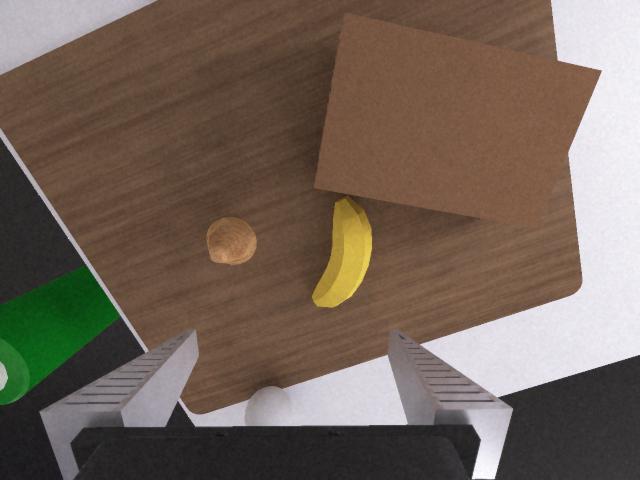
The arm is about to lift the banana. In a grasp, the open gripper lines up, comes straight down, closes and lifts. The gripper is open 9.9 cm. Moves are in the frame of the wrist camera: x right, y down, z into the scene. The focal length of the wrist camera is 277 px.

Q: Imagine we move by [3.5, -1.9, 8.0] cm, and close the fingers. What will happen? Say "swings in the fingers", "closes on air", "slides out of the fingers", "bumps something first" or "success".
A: closes on air

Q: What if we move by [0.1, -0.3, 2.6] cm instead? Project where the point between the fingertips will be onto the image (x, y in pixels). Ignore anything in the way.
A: [298, 321]

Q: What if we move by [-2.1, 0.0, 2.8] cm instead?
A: [264, 325]
